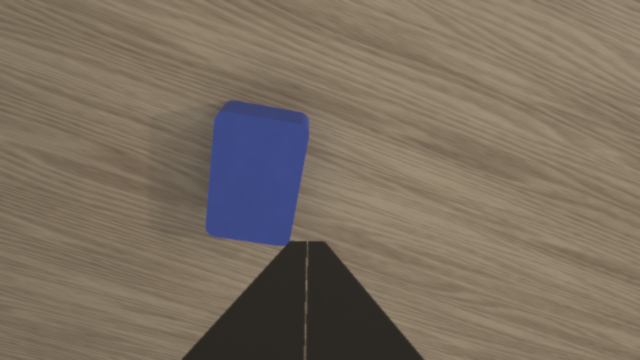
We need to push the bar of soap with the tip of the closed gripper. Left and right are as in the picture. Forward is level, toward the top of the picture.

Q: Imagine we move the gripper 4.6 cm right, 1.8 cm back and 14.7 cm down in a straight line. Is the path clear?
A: Yes.
